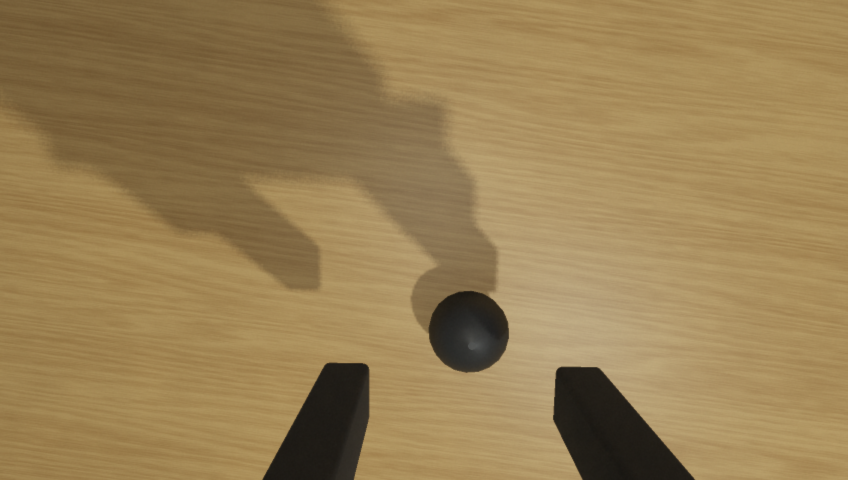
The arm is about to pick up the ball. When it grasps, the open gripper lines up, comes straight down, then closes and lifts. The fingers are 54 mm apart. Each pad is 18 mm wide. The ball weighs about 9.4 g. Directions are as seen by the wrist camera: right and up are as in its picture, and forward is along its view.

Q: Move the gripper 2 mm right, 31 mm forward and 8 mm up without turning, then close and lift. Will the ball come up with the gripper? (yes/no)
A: no

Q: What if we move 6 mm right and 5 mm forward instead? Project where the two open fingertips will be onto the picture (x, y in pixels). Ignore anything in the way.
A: (392, 386) and (570, 390)

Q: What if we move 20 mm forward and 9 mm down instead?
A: (376, 400) and (537, 402)
